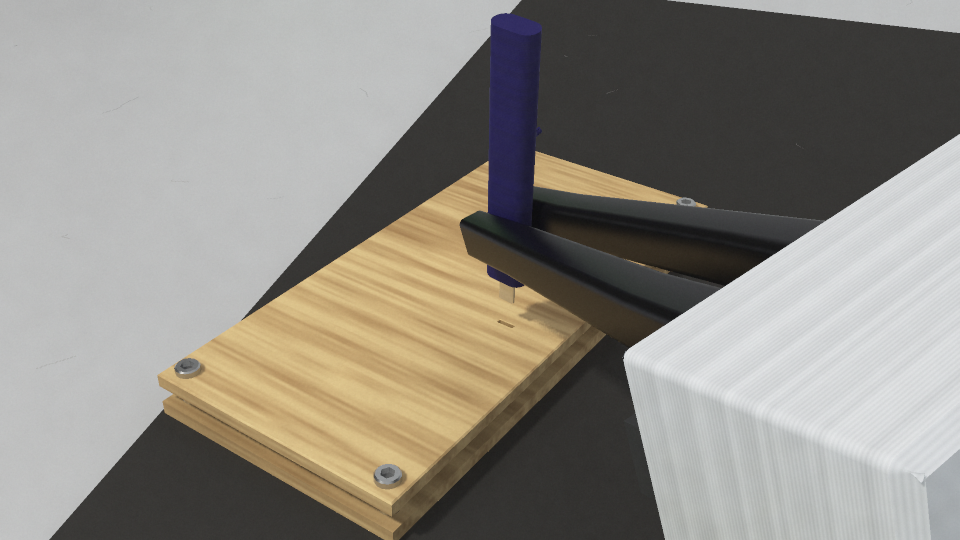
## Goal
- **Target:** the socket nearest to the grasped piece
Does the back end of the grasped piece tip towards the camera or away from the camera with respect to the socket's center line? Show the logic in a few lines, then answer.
If it were straight, the grasped piece would be seen about 55° from end-on
It's seen about 46° from end-on
Its back end leans 55 - 46 = 9° towards the camera, so its bottom points away from the camera
Answer: Towards

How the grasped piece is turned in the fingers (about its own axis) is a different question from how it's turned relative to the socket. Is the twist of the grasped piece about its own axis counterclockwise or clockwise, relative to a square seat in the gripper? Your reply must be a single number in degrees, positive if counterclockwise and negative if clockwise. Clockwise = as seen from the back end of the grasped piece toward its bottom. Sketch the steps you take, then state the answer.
Across its bottom, its midline runs from (499,296) to (513,303)
Square in the fingers, that would run from (501,295) to (512,304)
So it's rolled about 17° counterclockwise
Answer: 17

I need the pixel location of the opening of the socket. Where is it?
(505,323)

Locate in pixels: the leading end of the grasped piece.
(506,299)

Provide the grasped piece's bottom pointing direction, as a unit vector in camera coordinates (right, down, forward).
[-0.01, 0.74, 0.67]

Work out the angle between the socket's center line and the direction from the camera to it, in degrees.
54 degrees

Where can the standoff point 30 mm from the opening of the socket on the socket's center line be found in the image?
(509,229)

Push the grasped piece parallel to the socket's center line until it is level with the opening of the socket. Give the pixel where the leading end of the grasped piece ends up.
(505,323)
